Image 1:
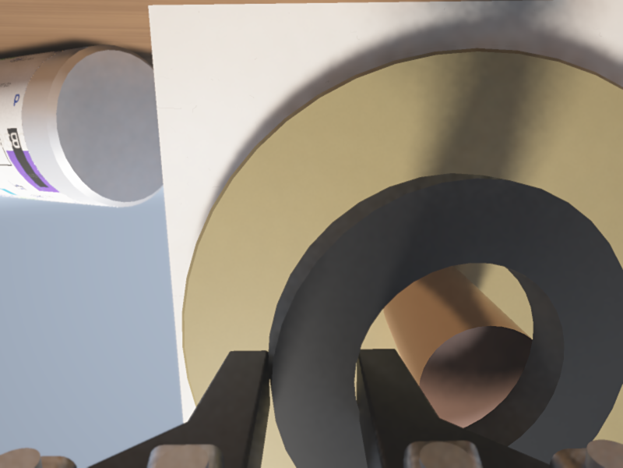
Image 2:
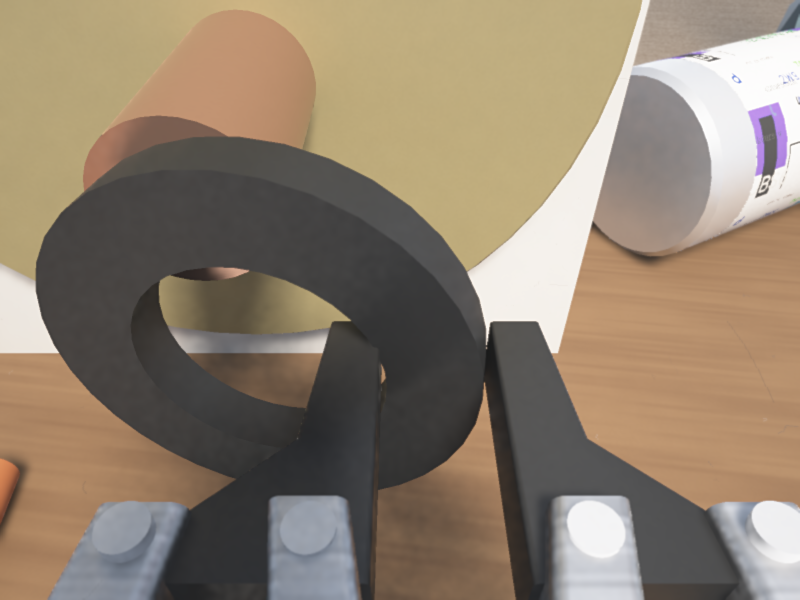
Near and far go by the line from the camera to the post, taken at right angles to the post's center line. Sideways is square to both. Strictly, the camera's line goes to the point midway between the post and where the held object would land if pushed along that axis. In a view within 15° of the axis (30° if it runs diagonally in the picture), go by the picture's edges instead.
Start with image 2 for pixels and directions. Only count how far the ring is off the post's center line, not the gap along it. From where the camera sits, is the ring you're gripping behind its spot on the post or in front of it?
Behind
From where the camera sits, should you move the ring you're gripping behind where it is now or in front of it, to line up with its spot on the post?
In front
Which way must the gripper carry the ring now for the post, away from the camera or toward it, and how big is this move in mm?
Toward the camera, 7.2 mm.
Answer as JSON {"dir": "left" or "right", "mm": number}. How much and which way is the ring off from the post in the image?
{"dir": "right", "mm": 16.3}
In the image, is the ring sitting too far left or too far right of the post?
Right
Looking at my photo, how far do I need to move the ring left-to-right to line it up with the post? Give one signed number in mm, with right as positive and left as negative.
-16.3 mm
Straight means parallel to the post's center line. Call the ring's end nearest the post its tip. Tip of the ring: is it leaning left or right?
Right.
